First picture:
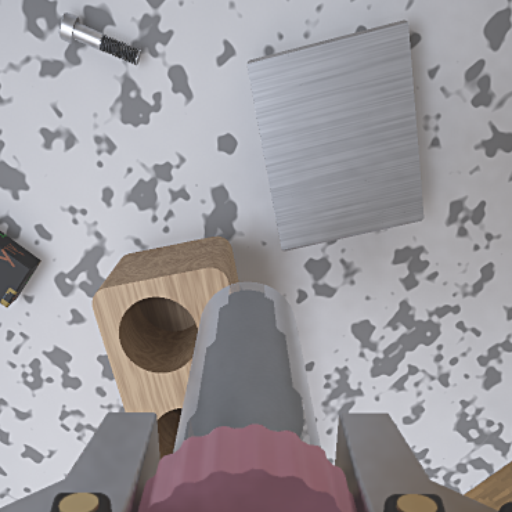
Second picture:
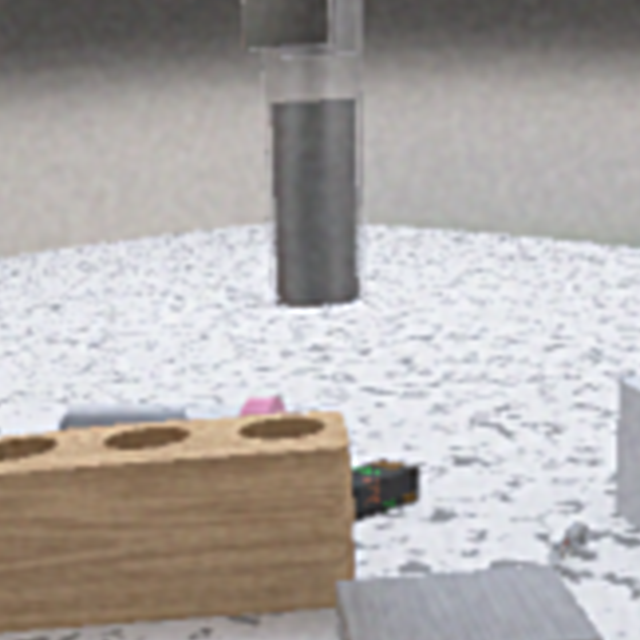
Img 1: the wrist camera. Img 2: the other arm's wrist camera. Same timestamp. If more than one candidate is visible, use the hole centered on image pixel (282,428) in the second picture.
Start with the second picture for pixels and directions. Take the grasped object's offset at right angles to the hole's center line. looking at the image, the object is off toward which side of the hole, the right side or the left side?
the right side
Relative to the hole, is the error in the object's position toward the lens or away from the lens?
Toward the lens
